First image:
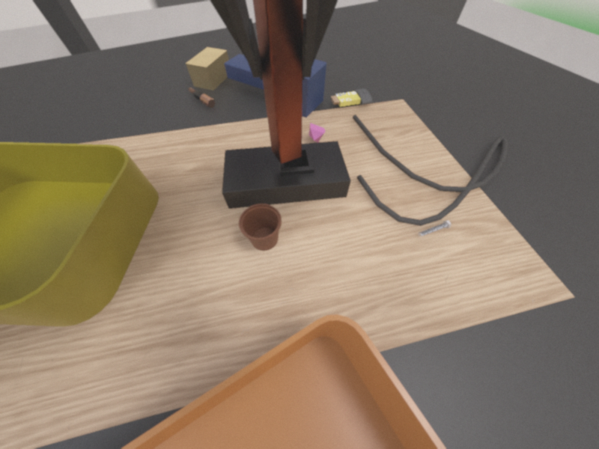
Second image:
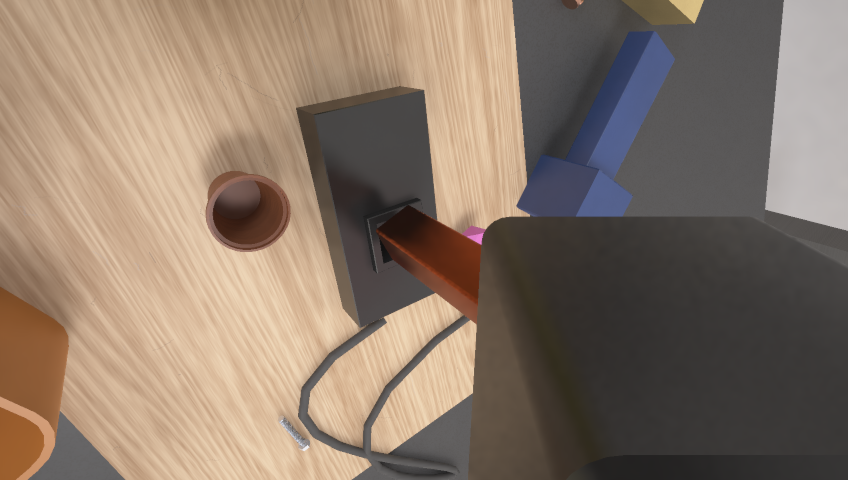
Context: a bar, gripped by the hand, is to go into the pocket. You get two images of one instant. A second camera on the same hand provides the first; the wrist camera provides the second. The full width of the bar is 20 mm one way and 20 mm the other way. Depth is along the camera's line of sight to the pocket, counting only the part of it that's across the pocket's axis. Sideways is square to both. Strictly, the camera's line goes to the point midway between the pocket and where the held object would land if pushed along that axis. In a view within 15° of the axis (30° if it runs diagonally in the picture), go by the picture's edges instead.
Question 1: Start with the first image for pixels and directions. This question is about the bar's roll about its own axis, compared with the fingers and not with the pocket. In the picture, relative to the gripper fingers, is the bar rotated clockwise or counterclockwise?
It's rotated counterclockwise.

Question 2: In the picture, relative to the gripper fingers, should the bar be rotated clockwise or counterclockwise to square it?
It should be rotated clockwise.

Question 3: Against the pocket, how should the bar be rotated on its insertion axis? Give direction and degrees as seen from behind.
Clockwise 20°

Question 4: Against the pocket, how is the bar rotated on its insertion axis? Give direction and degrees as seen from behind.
Anticlockwise 20°

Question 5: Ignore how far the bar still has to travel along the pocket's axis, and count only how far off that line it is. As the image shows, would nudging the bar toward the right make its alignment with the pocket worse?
No

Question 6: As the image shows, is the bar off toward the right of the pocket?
No

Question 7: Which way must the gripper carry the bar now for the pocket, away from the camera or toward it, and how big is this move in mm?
Away from the camera, 4.9 mm.
